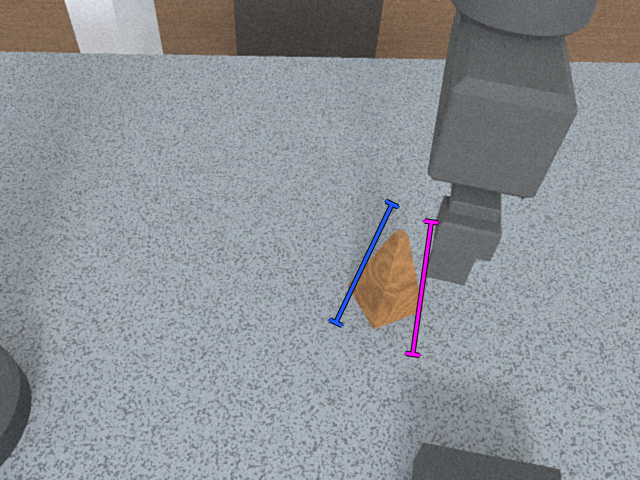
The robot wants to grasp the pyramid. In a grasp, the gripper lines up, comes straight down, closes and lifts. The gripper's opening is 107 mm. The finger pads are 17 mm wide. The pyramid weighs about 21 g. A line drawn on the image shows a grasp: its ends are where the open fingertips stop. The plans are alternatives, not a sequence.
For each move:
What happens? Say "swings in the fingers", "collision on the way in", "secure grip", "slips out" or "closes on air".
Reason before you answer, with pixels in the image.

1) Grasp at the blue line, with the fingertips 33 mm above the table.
Open fingertips: (335, 322) and (392, 204)
Way in: clear.
The fingers overlap it by 17 mm from their tips.
They meet a corner or a slope.
That's too steep for friction to hold.
Answer: slips out

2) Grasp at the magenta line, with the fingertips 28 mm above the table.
Open fingertips: (412, 354) and (431, 221)
Way in: clear.
The fingers overlap it by 14 mm from their tips.
They meet a corner or a slope.
That's too steep for friction to hold.
Answer: slips out
